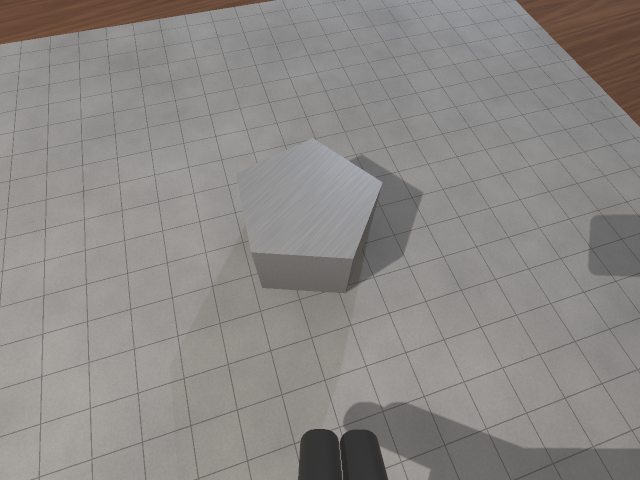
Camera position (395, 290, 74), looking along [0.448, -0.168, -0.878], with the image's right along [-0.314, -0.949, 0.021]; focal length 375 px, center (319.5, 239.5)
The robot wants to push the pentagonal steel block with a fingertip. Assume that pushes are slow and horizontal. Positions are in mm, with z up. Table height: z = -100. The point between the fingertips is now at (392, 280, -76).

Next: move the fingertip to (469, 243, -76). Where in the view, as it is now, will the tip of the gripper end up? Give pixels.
(358, 234)

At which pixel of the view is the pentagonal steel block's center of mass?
(307, 221)

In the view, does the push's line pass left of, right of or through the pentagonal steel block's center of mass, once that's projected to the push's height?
Right of it

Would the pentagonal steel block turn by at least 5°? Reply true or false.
true

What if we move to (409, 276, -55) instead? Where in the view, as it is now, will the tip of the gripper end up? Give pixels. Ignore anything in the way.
(338, 382)

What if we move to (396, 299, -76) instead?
(285, 451)

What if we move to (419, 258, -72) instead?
(370, 347)

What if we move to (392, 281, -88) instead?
(335, 443)

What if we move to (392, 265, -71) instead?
(380, 427)

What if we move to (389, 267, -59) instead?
(384, 437)

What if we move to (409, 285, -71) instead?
(310, 395)
